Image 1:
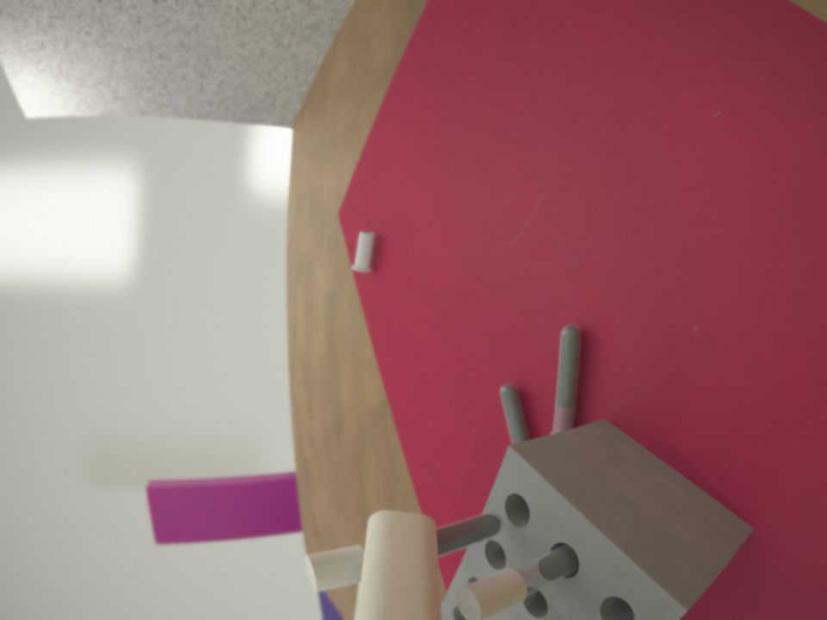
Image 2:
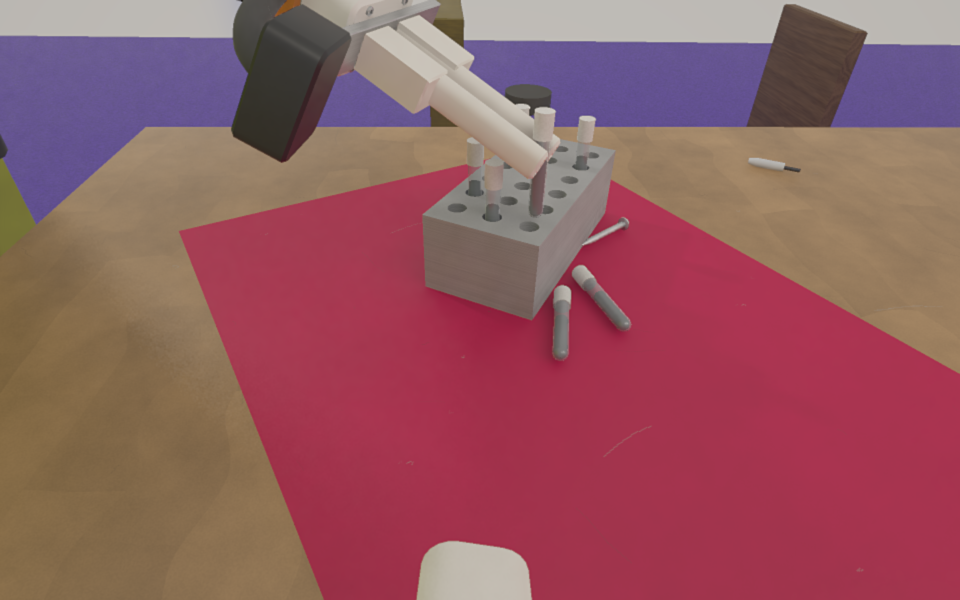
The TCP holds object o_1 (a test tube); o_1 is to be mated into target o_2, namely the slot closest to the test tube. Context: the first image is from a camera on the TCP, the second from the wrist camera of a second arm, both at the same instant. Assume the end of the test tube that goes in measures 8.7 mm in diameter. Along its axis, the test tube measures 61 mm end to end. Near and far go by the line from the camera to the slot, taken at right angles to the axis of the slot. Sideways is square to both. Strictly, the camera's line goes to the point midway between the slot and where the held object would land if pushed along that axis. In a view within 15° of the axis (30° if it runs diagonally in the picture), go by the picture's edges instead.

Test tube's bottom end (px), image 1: (500, 521)
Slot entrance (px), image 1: (516, 510)
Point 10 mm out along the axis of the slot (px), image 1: (492, 519)
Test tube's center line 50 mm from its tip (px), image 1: (350, 565)
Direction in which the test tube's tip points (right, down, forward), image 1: [0.88, -0.01, 0.47]
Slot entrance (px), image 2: (529, 226)
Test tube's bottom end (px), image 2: (534, 217)
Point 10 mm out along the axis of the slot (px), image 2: (530, 211)
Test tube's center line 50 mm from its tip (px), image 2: (543, 131)
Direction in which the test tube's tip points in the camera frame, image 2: [-0.03, 0.81, 0.59]
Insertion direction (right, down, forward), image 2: [-0.02, 0.80, 0.60]
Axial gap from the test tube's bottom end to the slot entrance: 4.3 mm
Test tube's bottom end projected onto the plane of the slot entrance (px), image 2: (534, 223)
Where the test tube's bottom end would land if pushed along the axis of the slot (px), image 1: (510, 517)
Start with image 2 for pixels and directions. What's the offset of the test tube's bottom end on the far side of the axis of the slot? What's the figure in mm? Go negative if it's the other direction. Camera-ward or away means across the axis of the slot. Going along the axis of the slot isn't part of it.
+3.9
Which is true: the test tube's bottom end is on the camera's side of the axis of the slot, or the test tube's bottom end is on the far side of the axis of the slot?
Far side
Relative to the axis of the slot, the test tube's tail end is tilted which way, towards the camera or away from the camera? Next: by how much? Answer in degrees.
Away, 1°
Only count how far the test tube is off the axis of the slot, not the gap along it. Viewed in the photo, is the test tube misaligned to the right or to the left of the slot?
Right
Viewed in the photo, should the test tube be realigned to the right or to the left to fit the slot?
Left
